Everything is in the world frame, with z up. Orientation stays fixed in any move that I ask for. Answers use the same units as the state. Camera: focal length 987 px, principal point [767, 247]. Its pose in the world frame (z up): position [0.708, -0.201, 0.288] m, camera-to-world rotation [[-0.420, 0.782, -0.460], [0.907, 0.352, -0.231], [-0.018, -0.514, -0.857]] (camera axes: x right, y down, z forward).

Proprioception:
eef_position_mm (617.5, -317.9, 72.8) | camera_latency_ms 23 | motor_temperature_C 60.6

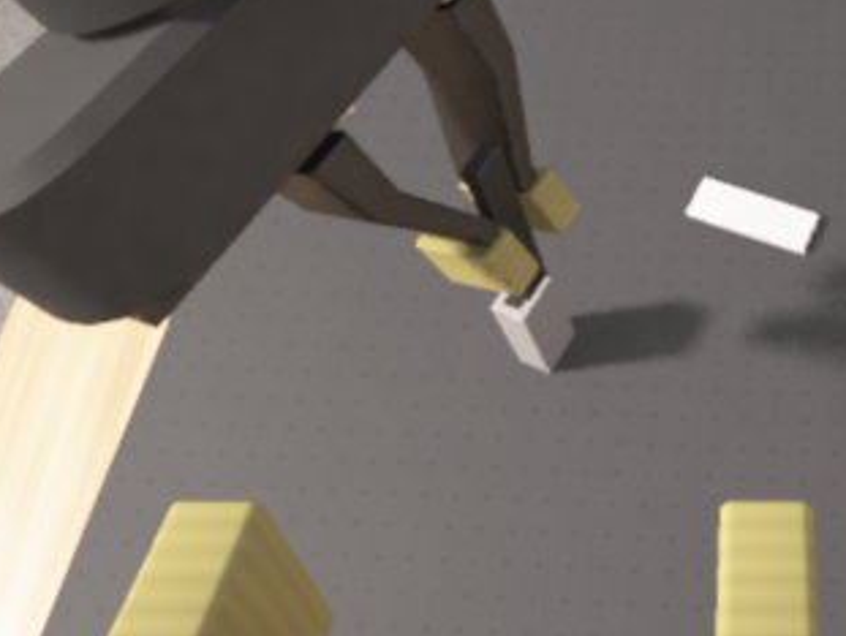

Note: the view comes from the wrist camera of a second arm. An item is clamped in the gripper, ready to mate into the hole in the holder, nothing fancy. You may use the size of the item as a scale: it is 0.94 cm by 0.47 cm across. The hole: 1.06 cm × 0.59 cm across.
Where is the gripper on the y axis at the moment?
-317.9 mm
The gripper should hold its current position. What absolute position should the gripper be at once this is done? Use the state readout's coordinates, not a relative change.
(617.5, -317.9, 72.8)
